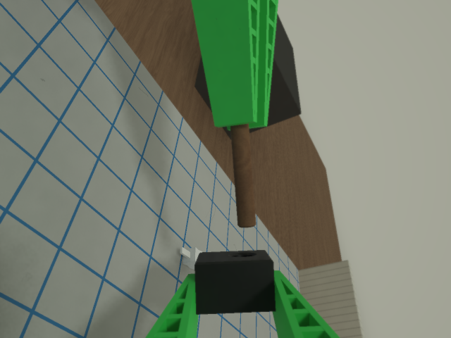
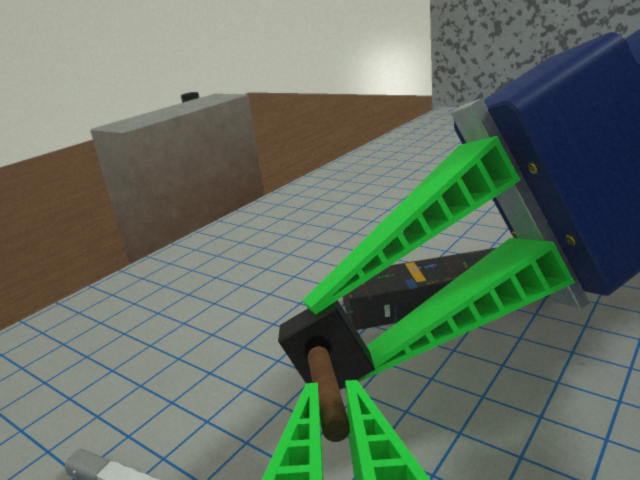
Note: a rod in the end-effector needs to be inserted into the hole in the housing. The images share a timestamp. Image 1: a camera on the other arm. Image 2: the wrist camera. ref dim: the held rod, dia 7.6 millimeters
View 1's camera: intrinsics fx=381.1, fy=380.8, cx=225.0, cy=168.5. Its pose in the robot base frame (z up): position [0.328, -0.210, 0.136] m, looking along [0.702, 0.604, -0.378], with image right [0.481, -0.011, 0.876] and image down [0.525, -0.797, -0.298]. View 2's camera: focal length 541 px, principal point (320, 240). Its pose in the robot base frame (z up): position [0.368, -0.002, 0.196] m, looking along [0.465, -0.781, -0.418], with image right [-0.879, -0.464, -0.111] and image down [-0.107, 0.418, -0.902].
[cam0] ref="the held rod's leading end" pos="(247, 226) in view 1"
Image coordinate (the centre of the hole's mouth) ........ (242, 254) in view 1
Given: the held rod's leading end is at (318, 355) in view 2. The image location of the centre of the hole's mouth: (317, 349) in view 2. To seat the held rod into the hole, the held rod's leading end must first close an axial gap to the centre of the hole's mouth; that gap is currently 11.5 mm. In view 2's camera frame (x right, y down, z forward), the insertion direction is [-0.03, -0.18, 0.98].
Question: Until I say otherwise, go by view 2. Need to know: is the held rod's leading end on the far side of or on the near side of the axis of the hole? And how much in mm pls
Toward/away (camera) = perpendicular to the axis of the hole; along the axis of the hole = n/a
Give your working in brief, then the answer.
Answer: View 2: tip at (318, 355), hole at (317, 349)
View 1: tip at (247, 226), hole at (242, 254)
Let g be the gap along the axis, d the offset away from view 2's camera, and s the offset to the right in view 2
s ≈ 0.0 mm
In view 2 it looks 2.1 mm out along the axis: 0.38 g + 0.93 d = 2.1
In view 1 it looks 11.2 mm out along the axis: 0.99 g + 0.07 d - 0.15 s = 11.2
Solving: g = 11.5 mm, d = -2.4 mm
Answer: 2.4 mm to the near side
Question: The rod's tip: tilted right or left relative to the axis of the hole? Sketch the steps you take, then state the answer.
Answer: Tip at (318, 355)
50 mm back along its center line: (336, 429)
If it were straight, that would be at (322, 430)
The difference has a component of 14.0 px right
At about 3.76 px/mm, that's 14.0 / 3.76 = 3.7 mm
Its back end leans asin(3.7 / 50) = 4° that way, so its tip points left
Answer: Left
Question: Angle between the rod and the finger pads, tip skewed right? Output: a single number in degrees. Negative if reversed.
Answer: -4
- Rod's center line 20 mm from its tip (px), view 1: (243, 177)
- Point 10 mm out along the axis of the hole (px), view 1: (241, 230)
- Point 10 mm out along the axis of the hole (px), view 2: (318, 360)
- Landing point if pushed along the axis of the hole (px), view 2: (317, 343)
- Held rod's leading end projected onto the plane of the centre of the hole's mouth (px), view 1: (248, 254)
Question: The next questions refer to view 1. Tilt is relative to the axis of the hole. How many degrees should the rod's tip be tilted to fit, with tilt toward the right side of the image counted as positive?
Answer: -2°
